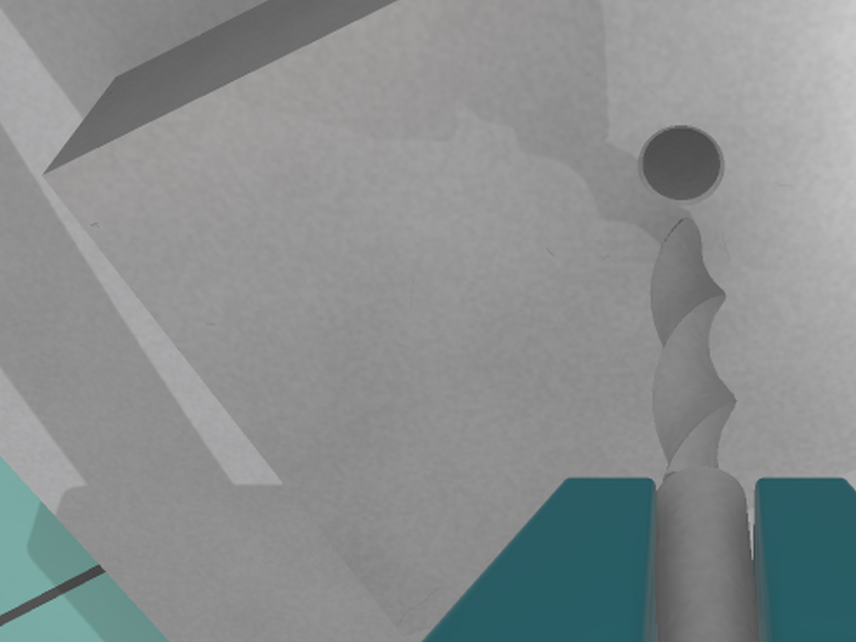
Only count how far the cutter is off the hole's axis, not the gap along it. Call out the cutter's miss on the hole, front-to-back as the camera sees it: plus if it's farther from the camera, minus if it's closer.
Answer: +8 mm
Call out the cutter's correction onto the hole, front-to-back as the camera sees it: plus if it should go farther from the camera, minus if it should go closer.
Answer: -8 mm
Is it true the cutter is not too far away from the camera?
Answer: No
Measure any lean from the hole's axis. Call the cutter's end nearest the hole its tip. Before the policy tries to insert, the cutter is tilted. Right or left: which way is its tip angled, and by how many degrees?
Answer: Left, 2 degrees
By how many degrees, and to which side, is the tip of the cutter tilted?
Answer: 2° to the left
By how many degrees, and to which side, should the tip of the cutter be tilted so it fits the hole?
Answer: 2° to the right
